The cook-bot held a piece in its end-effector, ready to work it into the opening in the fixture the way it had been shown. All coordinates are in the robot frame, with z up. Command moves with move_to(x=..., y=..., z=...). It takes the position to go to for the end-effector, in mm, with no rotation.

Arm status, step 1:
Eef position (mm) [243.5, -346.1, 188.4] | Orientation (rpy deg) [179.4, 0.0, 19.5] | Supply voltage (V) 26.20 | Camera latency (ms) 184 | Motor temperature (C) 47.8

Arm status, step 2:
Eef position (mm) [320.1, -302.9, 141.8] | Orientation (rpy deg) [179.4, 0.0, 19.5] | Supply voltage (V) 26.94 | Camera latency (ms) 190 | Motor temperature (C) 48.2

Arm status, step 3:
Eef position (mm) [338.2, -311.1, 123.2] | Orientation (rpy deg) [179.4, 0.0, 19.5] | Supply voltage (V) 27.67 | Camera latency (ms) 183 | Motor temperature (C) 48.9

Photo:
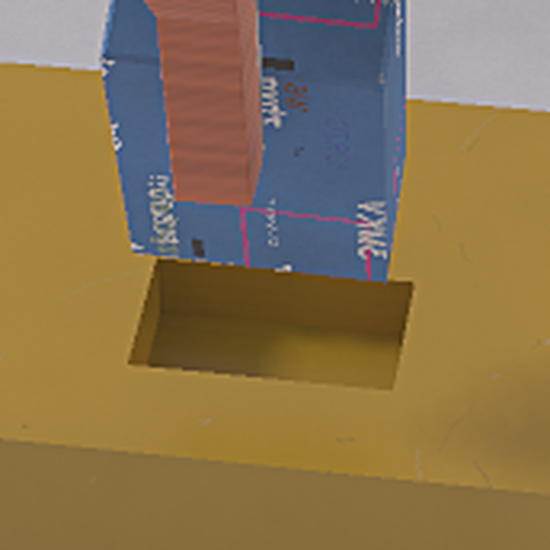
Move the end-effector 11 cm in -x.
move_to(x=228.2, y=-311.1, z=123.2)

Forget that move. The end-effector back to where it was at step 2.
move_to(x=320.1, y=-302.9, z=141.8)
